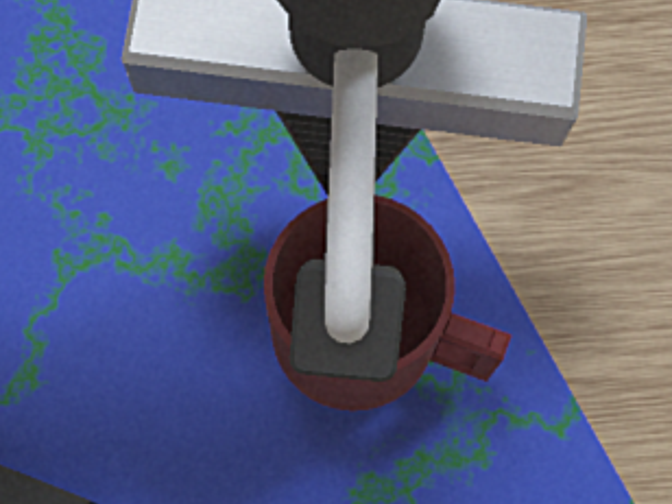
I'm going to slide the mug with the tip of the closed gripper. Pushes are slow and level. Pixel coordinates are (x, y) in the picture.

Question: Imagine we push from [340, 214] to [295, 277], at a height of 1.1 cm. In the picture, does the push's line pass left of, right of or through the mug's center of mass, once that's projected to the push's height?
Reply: Left of it

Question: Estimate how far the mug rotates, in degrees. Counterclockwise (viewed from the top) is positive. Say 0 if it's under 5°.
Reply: 26
